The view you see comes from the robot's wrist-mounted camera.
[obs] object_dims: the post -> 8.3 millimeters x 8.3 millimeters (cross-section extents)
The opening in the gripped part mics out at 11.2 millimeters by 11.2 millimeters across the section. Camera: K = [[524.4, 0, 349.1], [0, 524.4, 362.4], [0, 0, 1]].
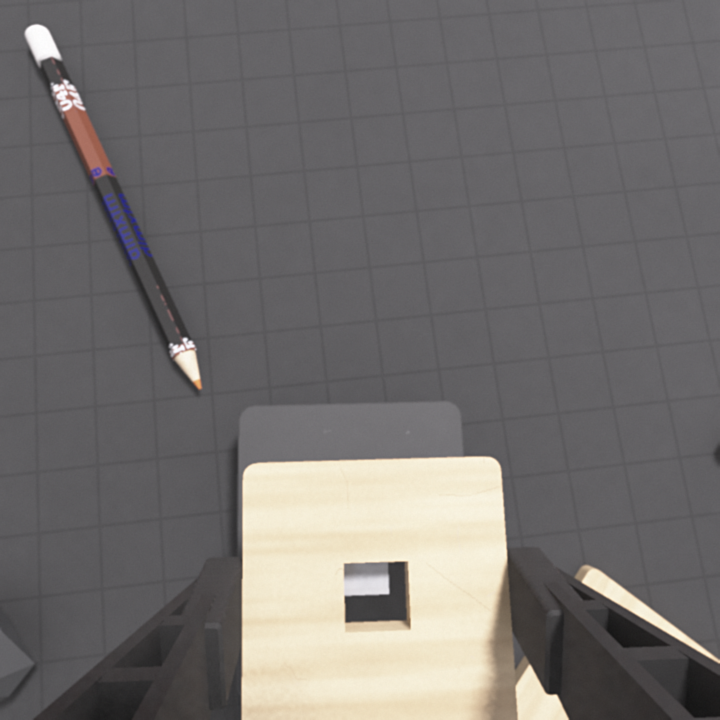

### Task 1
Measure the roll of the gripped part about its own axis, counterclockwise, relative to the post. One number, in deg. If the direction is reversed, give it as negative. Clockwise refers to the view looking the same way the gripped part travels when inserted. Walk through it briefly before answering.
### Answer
Across its leading end, its midline runs from [247, 593] to [500, 584]
Matched to the post, that would run from [247, 593] to [500, 584]
So it's rolled about 0°
=> 0
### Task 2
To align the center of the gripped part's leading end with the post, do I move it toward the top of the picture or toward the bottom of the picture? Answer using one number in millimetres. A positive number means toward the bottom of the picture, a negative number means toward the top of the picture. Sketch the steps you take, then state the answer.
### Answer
Leading end at [374, 588], post at [365, 571]
Gap along the axis ≈ 2.5 mm
Pushed straight on, it lands at [373, 584]
Its miss has a component of 13.9 px toward the bottom of the picture
Scale that way ≈ 5.68 px/mm
Offset = 13.9 / 5.68 = 2.4 mm
=> -2.4
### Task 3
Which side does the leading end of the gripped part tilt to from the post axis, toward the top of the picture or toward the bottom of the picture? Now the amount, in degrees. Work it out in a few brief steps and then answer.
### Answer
Leading end at [374, 588]
10 mm back along its center line: [379, 605]
If it were straight, that would be at [379, 605]
The difference has a component of 0.0 px toward the bottom of the picture
At about 6.57 px/mm, that's 0.0 / 6.57 = 0.0 mm
Its tail end leans asin(0.0 / 10) = 0° that way
=> 0 deg
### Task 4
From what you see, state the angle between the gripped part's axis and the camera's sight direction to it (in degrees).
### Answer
15 deg
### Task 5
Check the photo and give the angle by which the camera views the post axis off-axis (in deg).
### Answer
13 deg
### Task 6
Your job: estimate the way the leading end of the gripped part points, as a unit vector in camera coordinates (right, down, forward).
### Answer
[-0.03, 0.16, 0.99]
